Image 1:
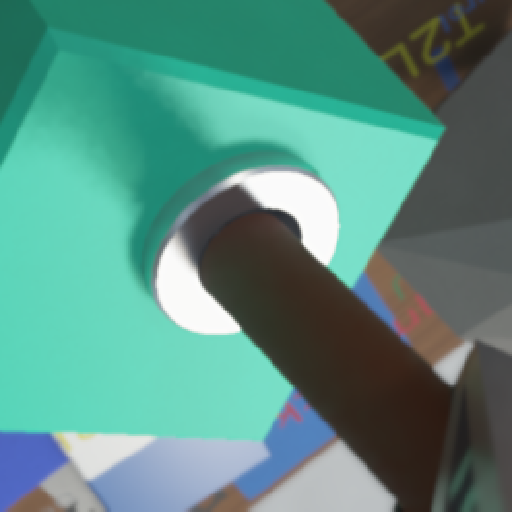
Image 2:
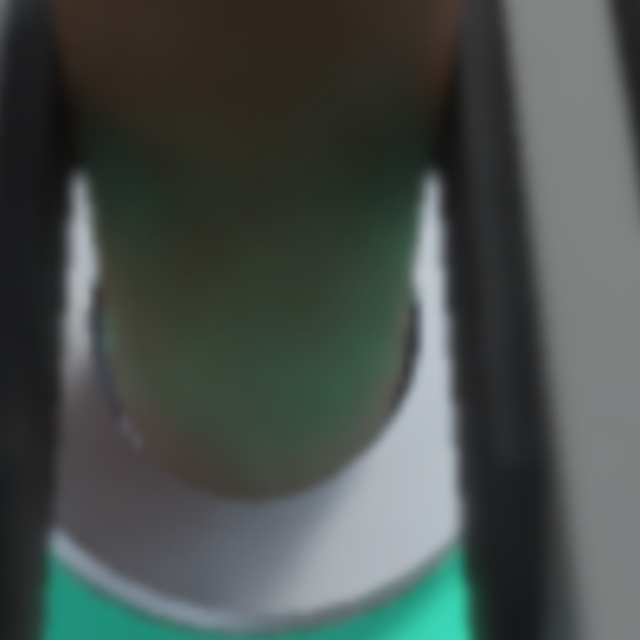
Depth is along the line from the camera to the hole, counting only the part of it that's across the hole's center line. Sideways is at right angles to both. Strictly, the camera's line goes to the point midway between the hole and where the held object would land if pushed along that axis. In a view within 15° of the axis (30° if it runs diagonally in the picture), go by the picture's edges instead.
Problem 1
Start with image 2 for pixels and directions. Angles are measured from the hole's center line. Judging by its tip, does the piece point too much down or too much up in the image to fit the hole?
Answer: down
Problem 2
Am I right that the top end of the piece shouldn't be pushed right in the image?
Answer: No
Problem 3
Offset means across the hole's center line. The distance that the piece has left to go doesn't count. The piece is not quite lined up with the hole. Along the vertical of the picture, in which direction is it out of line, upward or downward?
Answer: Downward
